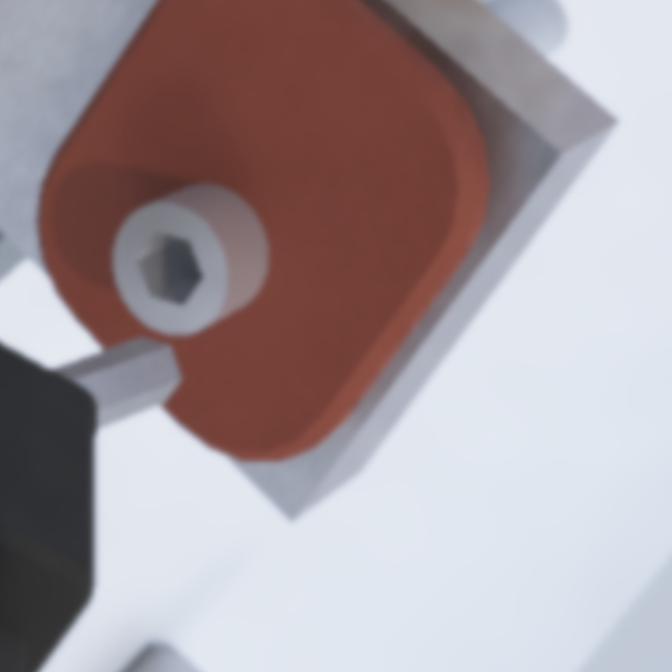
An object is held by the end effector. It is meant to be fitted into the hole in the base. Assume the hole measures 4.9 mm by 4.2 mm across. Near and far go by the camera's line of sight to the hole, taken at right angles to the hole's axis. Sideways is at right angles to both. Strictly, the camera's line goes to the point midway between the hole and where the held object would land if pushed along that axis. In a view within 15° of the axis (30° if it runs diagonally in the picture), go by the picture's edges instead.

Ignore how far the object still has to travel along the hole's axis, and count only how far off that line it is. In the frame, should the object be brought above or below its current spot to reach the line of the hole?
Above
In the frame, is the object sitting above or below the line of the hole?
Below
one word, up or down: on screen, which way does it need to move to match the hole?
up
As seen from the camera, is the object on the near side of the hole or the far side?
near
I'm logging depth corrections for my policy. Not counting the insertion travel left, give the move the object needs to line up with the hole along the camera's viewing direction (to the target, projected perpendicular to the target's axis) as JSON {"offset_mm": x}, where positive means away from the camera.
{"offset_mm": 1.9}
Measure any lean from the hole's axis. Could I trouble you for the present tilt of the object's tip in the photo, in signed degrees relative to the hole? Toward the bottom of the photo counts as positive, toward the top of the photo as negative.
+4°
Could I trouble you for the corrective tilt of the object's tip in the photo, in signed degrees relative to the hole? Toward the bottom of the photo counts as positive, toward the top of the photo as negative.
-4°
